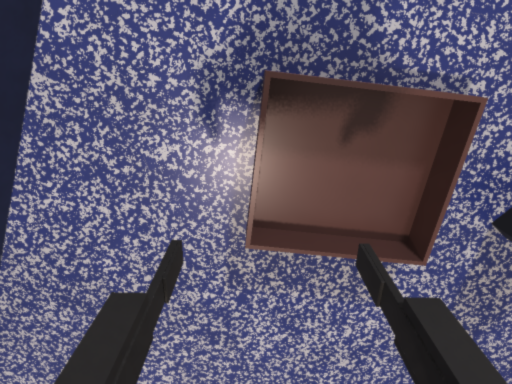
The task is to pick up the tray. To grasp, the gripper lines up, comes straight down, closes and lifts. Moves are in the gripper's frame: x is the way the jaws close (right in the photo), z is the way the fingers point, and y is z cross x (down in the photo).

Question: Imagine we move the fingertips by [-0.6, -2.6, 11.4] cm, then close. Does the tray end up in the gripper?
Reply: Yes
